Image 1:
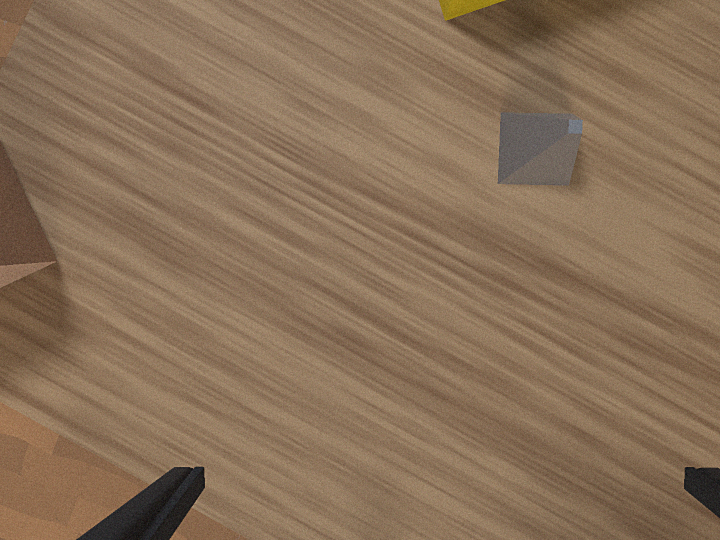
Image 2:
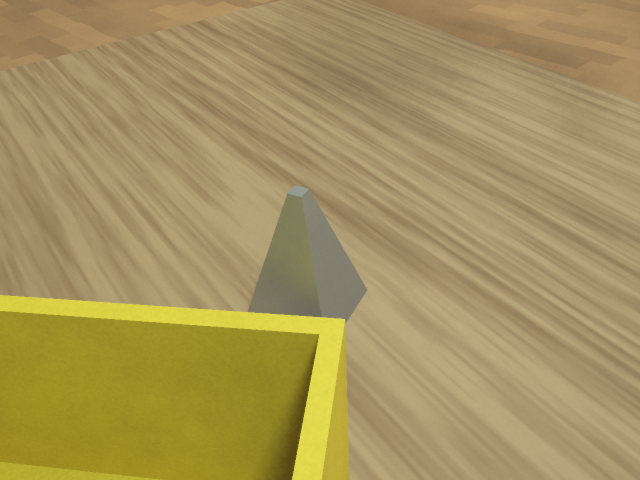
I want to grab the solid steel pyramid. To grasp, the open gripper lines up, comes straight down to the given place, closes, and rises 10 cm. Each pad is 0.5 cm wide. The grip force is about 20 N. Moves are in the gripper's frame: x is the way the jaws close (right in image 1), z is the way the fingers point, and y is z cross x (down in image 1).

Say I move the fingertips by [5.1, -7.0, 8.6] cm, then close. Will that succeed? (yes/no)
no

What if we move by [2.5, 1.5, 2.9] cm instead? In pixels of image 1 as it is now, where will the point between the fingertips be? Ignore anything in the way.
[521, 480]

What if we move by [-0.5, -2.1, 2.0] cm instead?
[406, 352]

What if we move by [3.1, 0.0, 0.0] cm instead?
[598, 477]

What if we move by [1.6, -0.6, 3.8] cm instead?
[483, 390]

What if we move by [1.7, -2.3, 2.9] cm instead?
[494, 335]
